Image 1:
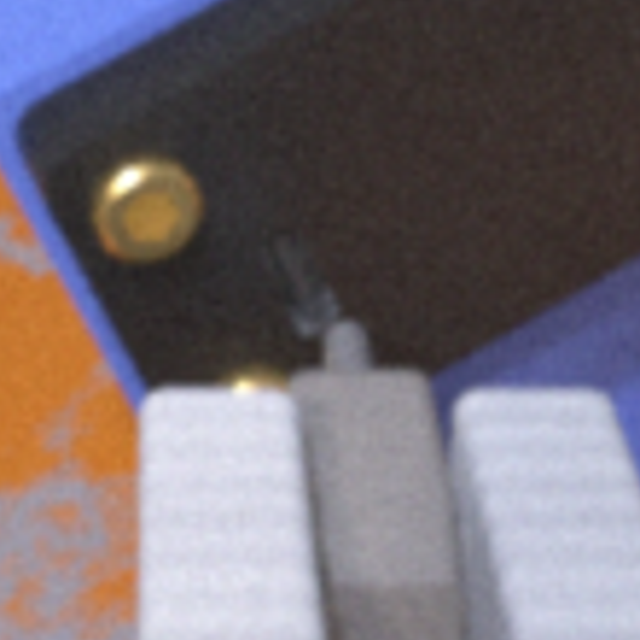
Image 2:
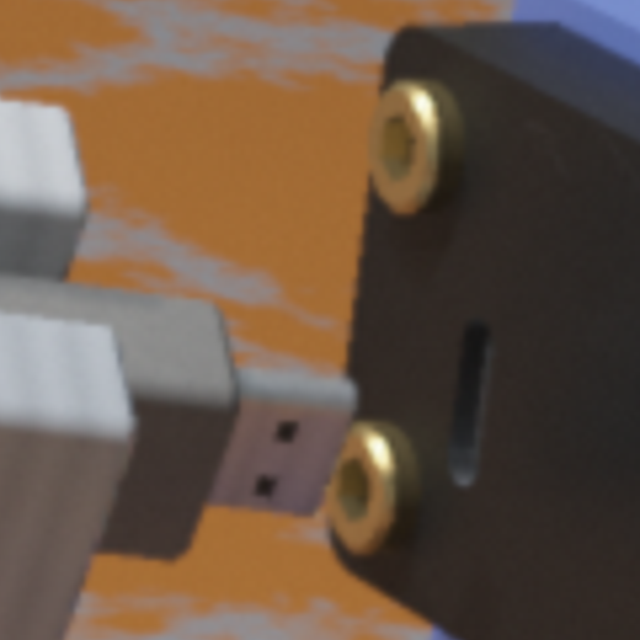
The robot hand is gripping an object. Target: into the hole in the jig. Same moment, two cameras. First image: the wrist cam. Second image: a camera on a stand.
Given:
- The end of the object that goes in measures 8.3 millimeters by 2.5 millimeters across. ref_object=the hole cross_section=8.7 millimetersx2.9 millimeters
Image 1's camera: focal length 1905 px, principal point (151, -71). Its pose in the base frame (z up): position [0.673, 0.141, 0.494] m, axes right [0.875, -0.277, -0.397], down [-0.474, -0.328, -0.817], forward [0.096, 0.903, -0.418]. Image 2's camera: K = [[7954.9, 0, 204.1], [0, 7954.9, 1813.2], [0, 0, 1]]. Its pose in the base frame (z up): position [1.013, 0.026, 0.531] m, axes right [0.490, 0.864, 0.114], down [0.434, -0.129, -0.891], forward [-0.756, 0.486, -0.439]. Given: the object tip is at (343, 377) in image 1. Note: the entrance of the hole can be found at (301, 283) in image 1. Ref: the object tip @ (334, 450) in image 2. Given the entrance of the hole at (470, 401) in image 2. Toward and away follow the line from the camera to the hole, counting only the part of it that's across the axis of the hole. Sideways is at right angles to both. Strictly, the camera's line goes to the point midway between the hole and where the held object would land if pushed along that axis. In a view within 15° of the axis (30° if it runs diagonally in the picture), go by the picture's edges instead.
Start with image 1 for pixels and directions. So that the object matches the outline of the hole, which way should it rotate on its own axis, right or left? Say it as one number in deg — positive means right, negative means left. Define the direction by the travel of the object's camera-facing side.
-24.1

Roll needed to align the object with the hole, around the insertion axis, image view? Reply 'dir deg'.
ccw 24.1

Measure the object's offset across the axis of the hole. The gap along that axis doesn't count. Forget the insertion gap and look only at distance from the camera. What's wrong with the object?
Too far from the camera.

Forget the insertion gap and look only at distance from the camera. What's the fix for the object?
Move it toward the camera.

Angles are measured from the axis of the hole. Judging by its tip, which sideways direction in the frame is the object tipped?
Right

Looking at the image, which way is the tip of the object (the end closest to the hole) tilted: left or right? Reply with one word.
right

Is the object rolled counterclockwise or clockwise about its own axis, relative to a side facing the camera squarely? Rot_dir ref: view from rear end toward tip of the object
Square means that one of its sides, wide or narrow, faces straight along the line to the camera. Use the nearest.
clockwise

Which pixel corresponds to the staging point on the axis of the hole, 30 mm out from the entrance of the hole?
(504, 575)

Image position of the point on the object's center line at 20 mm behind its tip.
(379, 602)

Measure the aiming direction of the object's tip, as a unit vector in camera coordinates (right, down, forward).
[0.00, -0.37, 0.93]

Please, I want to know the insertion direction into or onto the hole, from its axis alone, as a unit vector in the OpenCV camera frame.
[-0.28, -0.33, 0.90]

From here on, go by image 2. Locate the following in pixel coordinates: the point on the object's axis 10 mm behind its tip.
(146, 426)

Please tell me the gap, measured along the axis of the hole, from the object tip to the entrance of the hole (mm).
7.2 mm

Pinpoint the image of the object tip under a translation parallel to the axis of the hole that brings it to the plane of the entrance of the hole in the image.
(455, 444)

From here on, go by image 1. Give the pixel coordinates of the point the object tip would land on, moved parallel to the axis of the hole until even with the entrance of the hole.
(303, 318)

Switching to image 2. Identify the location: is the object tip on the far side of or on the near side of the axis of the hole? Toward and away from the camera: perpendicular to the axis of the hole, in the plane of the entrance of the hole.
far side

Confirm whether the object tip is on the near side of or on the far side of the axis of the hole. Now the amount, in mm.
far side, 1.6 mm
